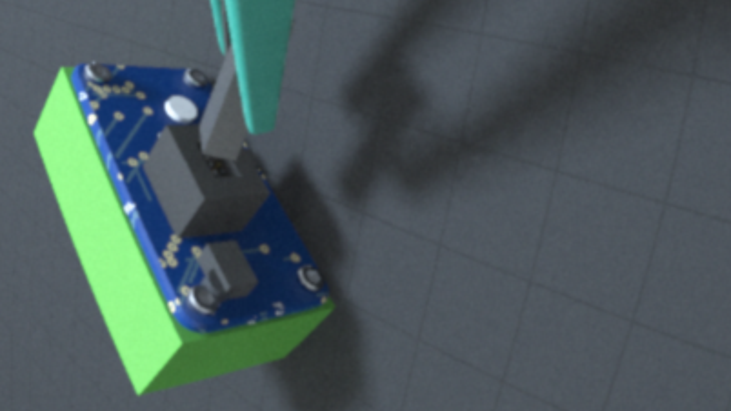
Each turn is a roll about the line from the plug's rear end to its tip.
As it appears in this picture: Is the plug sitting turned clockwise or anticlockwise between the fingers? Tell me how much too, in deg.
clockwise, 11°
